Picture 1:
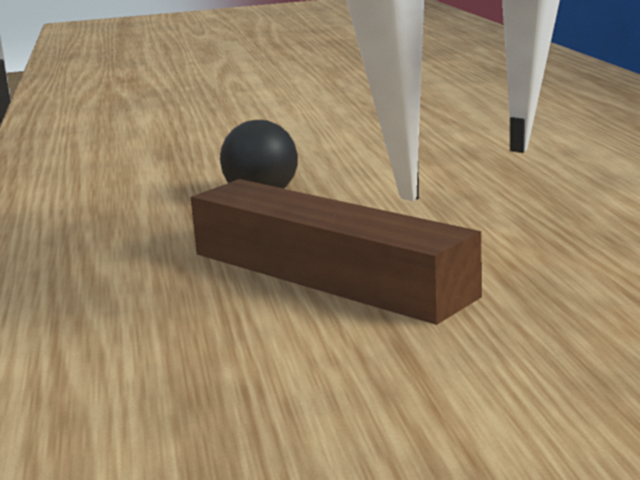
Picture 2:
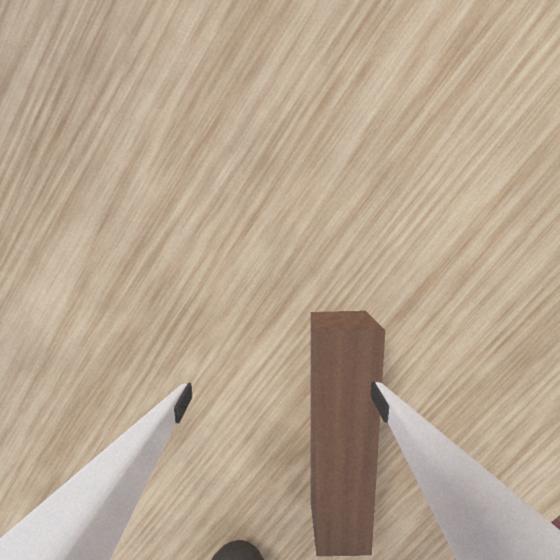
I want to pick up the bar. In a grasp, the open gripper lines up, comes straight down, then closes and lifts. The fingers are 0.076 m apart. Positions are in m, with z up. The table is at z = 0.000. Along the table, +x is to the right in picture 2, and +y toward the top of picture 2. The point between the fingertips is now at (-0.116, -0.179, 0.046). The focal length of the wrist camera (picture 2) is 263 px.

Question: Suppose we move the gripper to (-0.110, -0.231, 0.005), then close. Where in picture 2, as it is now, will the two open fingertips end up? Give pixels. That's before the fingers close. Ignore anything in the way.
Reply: (228, 422) and (350, 421)

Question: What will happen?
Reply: A finger hits the bar on the way in.

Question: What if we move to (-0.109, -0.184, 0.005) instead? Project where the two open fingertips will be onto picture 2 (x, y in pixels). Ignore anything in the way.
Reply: (227, 352) and (357, 352)

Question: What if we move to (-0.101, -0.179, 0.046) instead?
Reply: (225, 388) and (404, 387)

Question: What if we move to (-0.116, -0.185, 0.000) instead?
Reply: (217, 351) and (344, 350)

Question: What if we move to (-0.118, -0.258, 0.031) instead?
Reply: (206, 499) and (345, 499)

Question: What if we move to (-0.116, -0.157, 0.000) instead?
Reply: (215, 307) and (346, 306)

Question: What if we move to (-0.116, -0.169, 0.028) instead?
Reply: (202, 349) and (359, 347)
